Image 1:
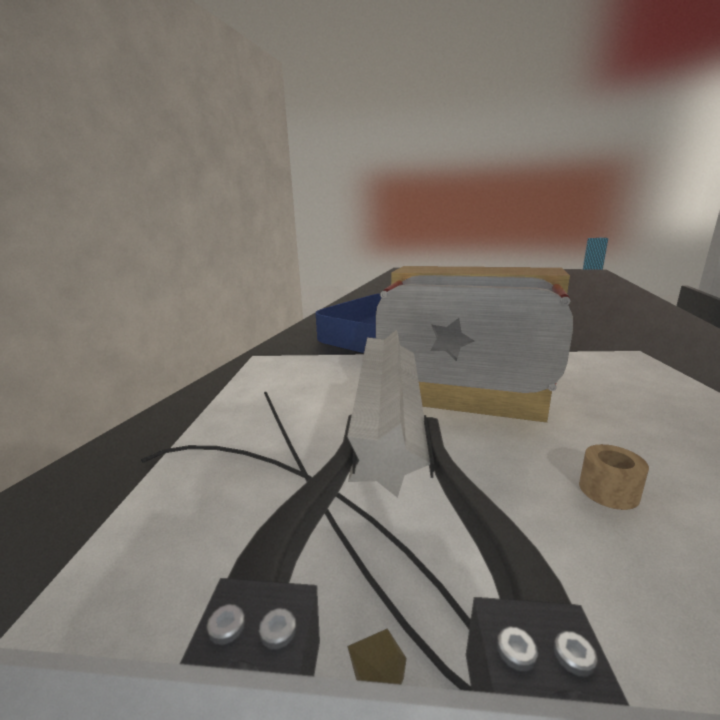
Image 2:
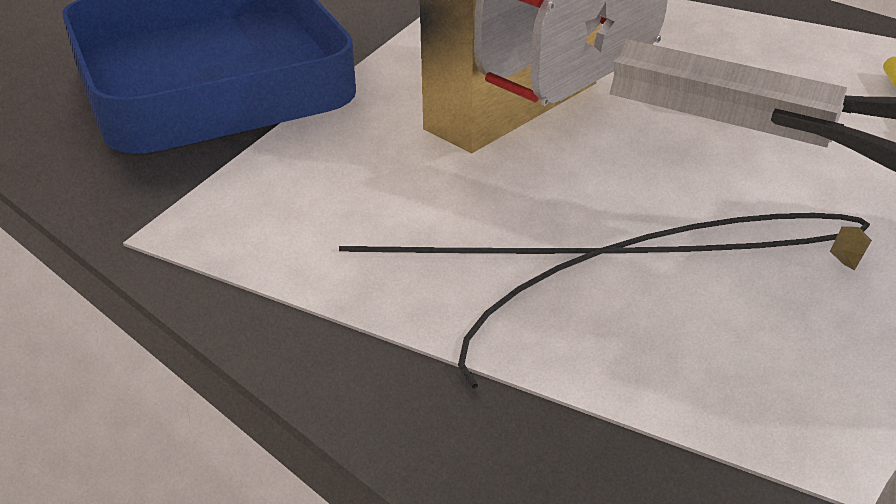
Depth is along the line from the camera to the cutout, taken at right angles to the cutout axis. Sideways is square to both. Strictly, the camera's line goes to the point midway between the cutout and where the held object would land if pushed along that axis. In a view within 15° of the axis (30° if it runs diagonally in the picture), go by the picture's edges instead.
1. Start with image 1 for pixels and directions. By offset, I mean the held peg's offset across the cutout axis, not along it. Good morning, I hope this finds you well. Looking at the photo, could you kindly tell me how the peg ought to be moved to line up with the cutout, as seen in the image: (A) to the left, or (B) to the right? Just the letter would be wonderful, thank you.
B
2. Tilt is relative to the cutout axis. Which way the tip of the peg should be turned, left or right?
It should be turned to the right.
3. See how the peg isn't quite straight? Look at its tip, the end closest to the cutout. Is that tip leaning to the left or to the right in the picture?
Left
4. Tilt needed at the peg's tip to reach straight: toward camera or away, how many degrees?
Toward, 7.1°
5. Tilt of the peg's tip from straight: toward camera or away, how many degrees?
Away, 7.1°
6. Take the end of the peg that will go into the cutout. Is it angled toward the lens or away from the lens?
Away from the lens
